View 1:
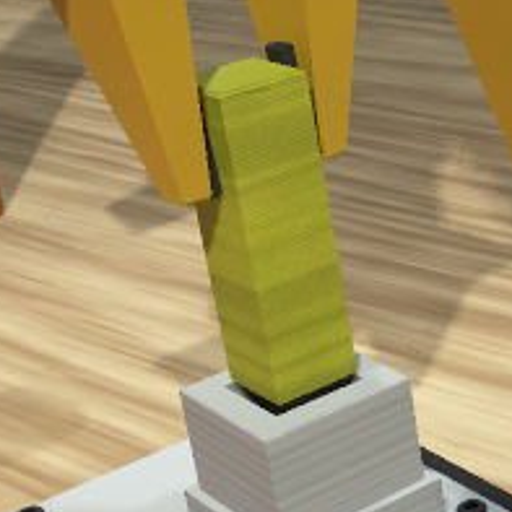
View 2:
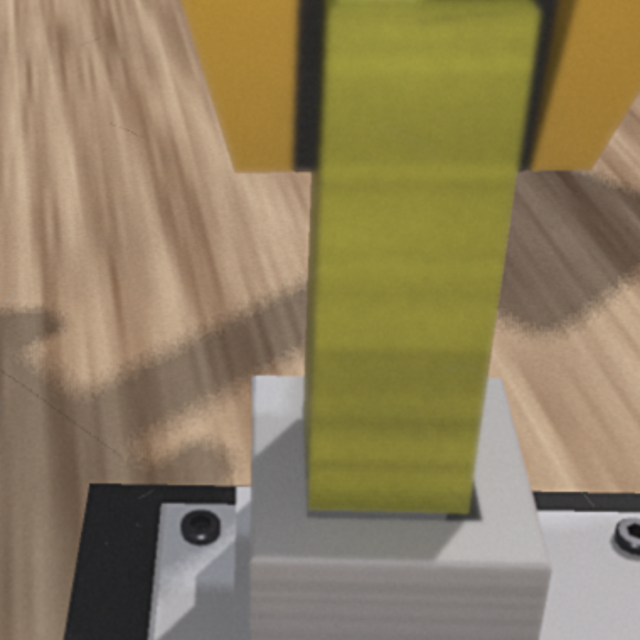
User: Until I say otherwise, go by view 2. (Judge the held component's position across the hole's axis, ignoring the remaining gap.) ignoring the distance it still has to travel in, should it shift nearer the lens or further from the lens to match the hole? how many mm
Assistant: further from the lens, 0.6 mm

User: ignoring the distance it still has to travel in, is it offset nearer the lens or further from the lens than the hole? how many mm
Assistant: nearer the lens, 0.6 mm
